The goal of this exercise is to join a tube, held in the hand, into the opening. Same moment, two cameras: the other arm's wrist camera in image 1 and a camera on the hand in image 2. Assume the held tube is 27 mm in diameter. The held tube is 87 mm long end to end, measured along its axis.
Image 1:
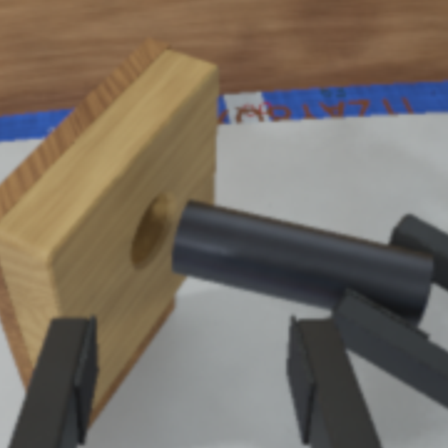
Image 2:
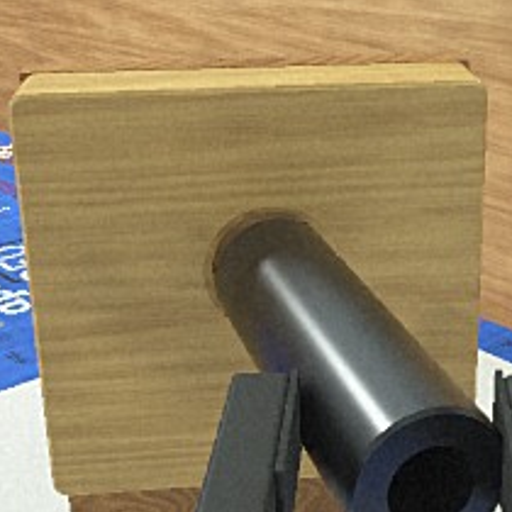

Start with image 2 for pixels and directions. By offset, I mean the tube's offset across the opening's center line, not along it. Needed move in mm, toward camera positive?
-4 mm

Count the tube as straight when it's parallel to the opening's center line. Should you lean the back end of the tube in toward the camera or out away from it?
toward

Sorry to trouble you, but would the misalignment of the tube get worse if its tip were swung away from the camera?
No

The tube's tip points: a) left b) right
a

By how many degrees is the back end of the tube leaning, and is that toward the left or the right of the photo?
12°, toward the right.
